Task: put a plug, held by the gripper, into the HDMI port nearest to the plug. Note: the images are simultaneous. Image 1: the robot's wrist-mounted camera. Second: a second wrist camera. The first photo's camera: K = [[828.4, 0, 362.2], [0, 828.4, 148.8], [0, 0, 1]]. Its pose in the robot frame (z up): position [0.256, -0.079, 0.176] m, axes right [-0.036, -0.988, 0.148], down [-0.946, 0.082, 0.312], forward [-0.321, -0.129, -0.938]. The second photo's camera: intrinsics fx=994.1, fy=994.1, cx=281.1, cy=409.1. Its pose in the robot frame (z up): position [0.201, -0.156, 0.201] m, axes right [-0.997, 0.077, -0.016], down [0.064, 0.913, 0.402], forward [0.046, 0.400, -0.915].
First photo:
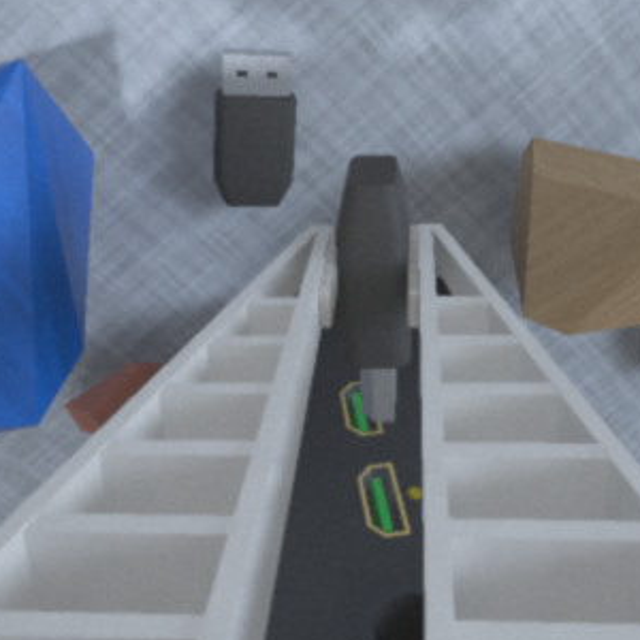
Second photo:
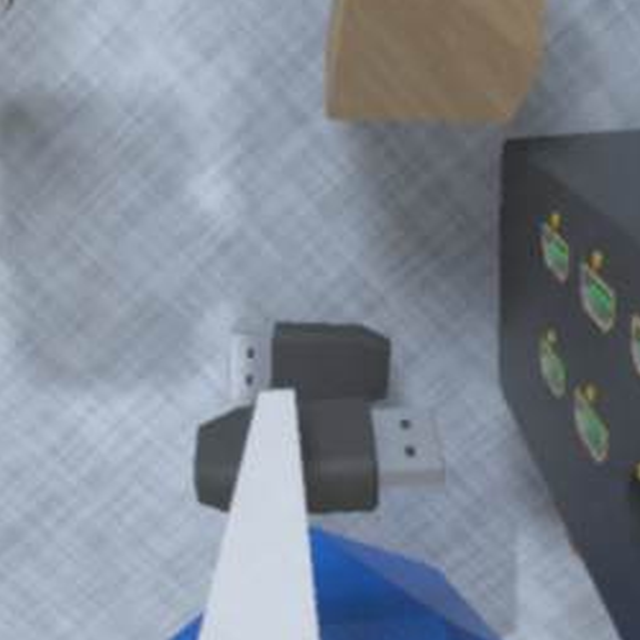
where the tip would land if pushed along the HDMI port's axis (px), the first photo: [384, 513]
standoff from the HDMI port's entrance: 22 mm
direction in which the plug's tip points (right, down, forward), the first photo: [0.04, 0.95, 0.32]
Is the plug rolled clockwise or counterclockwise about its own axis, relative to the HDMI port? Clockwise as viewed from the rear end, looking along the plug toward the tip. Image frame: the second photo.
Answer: clockwise
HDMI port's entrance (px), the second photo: [589, 428]
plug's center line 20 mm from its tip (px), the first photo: [375, 264]
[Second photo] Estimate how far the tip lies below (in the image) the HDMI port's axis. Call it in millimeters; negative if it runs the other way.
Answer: +2
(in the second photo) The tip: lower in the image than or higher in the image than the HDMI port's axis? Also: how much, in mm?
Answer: 2 mm lower
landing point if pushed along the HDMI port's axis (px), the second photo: [595, 438]
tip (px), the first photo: [379, 391]
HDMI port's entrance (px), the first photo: [381, 498]
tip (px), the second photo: [438, 448]
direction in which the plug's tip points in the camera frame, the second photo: [1.00, -0.06, -0.05]
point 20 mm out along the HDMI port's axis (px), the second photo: [446, 437]
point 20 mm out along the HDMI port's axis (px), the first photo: [377, 387]
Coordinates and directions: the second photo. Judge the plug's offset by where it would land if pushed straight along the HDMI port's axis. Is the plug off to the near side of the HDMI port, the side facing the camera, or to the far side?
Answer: near
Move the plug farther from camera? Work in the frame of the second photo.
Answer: Yes
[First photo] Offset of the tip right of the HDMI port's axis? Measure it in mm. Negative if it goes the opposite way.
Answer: 0
